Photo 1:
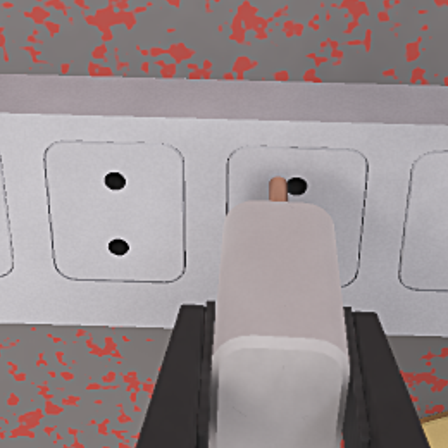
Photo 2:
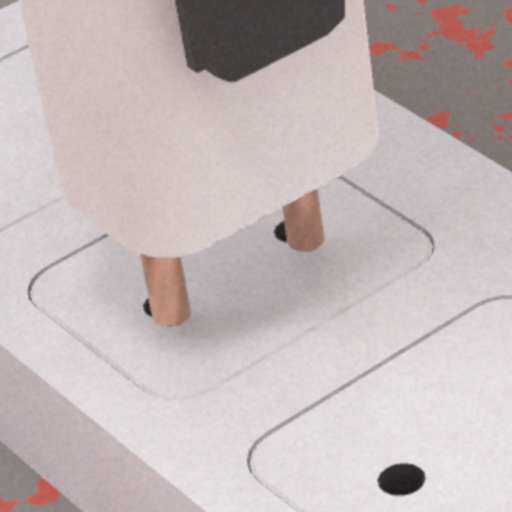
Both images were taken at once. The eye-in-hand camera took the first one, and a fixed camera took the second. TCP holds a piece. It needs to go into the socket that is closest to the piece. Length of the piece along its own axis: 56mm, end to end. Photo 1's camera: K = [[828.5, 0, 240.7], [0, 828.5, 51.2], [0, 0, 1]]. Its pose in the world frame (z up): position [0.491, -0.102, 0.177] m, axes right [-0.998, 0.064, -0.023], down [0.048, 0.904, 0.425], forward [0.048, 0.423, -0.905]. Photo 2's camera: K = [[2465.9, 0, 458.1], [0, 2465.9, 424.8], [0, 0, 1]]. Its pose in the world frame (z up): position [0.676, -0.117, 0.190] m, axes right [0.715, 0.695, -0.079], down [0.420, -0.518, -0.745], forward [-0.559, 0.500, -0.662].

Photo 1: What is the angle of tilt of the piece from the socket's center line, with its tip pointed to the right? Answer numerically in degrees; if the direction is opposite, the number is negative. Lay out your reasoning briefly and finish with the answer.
Tip at [275, 217]
50 mm back along its center line: [277, 386]
If it were straight, that would be at [279, 386]
The difference has a component of 2.8 px to the left
At about 5.6 px/mm, that's 2.8 / 5.6 = 0.5 mm
Its tail end leans asin(0.5 / 50) = 1° that way, so its tip points to the right
=> 1
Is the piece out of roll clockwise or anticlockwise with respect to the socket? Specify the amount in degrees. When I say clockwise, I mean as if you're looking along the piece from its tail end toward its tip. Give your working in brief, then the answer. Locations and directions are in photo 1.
Across its tip, its midline runs from [266, 216] to [284, 217]
Matched to the socket, that would run from [266, 217] to [284, 217]
So it's rolled about 1° clockwise
=> clockwise, 1°
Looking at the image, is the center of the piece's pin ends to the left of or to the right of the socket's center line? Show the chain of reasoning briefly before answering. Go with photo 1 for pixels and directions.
Tip at [275, 217], socket at [294, 220]
Gap along the axis ≈ 1.6 mm
Pushed straight in, it lands at [275, 213]
Its miss has a component of 18.5 px to the left
Scale that way ≈ 4.25 px/mm
Offset = 18.5 / 4.25 = 4.4 mm
=> left
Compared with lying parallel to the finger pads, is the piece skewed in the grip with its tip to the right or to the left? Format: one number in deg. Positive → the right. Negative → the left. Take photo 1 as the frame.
1
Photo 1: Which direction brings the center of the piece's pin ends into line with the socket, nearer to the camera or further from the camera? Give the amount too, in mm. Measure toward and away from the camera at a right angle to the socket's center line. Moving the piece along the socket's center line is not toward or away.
further, 2.1 mm
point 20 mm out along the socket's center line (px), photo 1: [297, 276]
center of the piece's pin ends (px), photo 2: [240, 279]
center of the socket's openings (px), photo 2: [231, 266]
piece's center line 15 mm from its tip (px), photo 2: [222, 173]
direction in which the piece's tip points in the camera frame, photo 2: [0.07, 0.74, 0.67]
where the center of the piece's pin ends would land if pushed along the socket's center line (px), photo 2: [242, 290]
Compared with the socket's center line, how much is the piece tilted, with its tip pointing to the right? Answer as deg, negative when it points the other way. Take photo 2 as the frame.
0
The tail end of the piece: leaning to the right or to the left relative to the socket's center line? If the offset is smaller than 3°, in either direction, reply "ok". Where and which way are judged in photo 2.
ok
